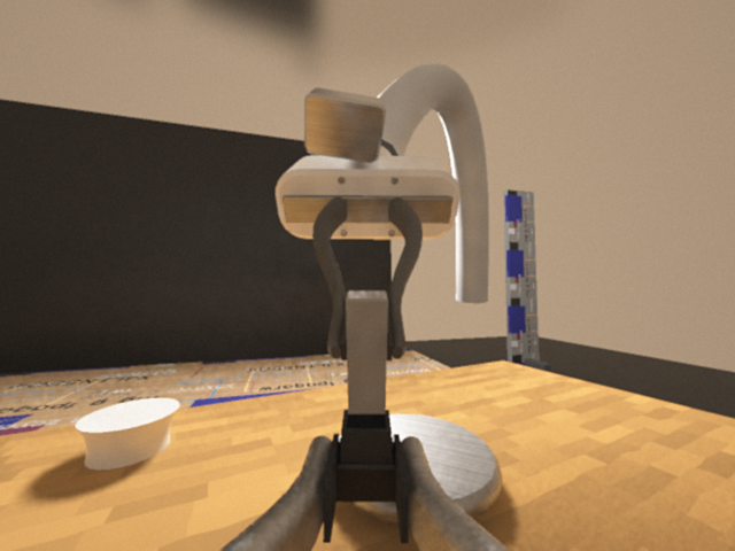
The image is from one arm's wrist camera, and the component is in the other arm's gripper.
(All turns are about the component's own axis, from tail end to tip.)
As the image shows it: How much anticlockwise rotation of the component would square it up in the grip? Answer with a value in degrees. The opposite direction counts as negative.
0

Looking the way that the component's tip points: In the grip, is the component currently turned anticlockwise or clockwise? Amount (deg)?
0°
